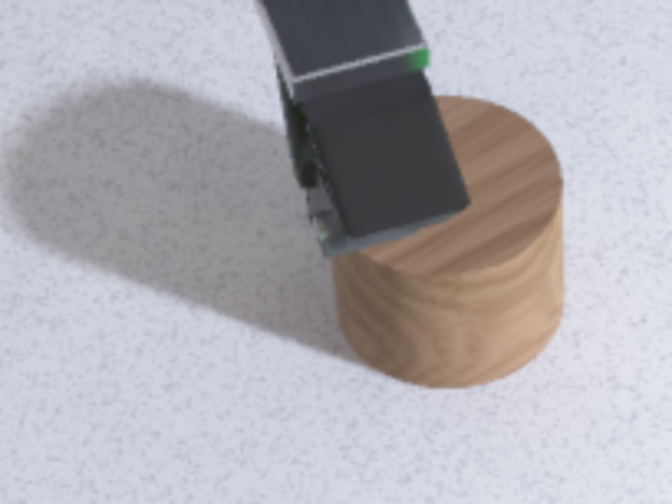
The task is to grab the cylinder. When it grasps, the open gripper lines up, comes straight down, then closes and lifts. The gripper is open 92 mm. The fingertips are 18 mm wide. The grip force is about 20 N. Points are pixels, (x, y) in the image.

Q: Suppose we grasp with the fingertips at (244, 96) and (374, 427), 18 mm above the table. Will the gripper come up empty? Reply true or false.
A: true
